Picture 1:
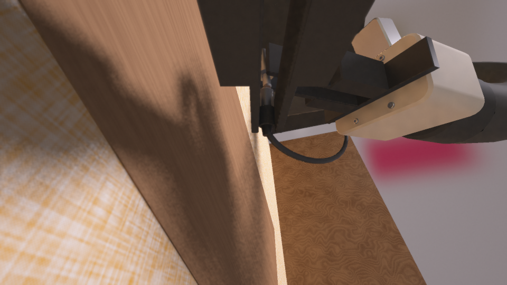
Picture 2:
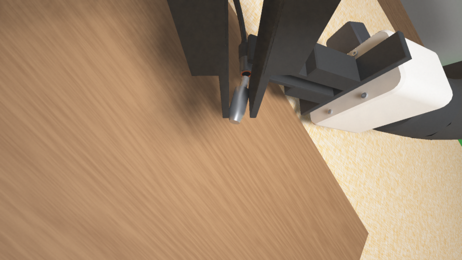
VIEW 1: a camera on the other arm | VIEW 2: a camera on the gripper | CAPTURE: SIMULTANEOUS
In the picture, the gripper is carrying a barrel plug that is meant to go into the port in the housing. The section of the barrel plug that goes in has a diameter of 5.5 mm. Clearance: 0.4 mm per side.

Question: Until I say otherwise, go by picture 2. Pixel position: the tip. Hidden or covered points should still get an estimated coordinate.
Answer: [245, 77]

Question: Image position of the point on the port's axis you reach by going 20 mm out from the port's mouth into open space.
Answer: [247, 99]

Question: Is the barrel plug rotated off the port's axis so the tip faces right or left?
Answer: right

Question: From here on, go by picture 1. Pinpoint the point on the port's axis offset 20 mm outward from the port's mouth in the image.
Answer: [265, 64]

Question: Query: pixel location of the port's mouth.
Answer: [266, 91]

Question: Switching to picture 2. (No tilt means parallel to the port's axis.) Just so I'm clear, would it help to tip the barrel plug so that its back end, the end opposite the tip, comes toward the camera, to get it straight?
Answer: No

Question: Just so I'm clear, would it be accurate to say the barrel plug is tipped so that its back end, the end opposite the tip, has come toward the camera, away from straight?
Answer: Yes

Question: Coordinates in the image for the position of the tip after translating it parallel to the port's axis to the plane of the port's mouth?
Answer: [245, 72]

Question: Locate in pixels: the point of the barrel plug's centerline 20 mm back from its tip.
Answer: [239, 101]

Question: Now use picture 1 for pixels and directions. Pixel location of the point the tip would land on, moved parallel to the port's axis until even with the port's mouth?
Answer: [267, 92]

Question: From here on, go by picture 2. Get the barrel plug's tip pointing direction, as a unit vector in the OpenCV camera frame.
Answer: [0.23, -0.92, 0.33]

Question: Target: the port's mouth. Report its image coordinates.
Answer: [246, 74]

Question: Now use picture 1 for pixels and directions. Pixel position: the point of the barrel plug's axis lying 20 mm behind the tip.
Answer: [264, 66]

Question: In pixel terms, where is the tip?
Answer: [267, 87]

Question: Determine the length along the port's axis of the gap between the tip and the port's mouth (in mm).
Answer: 4
